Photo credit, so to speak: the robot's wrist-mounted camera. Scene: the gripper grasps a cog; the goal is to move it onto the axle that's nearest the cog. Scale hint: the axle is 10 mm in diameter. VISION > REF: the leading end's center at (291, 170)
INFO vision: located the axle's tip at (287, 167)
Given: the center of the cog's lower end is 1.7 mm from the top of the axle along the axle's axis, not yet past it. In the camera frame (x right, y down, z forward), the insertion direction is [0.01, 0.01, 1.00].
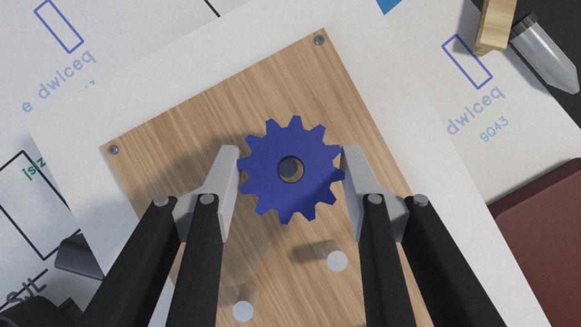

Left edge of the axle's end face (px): (276, 167)
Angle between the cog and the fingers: 36°
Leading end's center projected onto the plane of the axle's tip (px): (291, 170)
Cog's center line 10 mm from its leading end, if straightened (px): (291, 170)

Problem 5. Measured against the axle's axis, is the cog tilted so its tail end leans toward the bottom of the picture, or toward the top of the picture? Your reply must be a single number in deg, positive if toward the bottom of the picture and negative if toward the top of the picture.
-2

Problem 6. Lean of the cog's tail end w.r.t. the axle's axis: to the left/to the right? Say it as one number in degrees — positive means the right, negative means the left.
-1
